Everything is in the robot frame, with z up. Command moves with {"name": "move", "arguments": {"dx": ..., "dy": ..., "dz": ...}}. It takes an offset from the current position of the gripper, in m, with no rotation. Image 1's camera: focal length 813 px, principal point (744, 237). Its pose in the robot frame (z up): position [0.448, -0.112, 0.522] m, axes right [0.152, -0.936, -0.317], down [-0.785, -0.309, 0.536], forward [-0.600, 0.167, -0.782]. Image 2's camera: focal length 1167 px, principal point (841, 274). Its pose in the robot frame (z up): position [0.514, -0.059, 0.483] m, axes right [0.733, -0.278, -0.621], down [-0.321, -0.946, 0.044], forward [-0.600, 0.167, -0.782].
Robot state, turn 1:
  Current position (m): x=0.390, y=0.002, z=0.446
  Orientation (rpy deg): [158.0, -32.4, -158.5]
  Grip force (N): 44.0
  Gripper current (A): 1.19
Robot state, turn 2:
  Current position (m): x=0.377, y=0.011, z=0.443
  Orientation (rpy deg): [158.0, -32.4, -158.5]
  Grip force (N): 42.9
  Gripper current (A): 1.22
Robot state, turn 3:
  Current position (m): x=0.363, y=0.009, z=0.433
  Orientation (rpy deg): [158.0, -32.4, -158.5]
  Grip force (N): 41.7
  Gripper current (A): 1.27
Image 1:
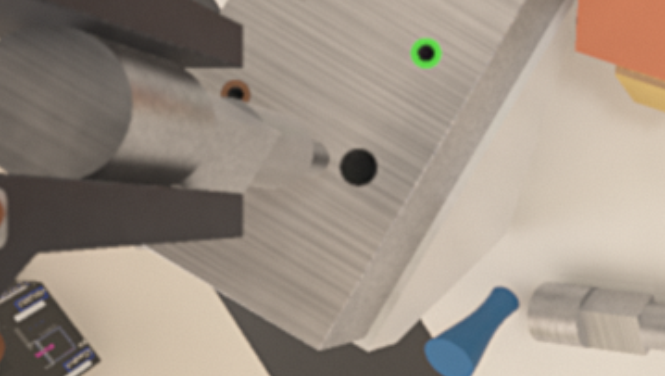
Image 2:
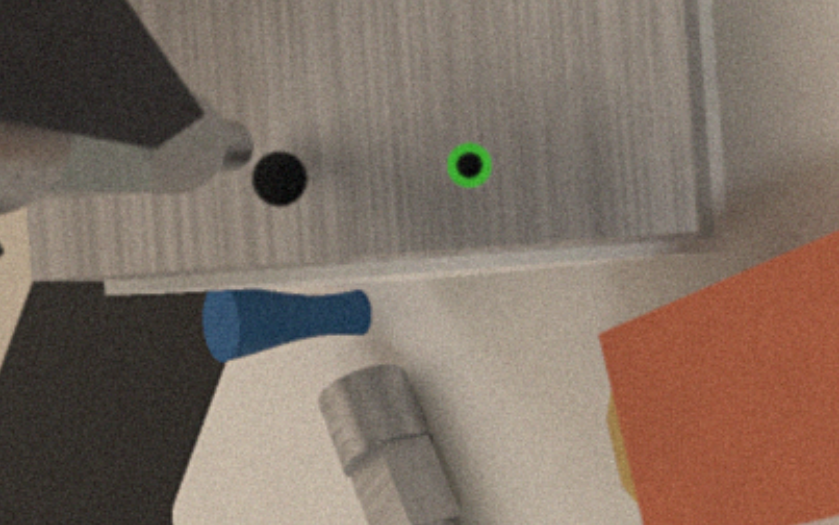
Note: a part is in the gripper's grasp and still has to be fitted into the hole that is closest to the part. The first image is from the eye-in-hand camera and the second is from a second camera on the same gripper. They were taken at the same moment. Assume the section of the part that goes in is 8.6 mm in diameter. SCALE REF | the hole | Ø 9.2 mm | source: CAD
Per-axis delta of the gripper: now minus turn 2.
x=-0.014, y=-0.002, z=-0.010
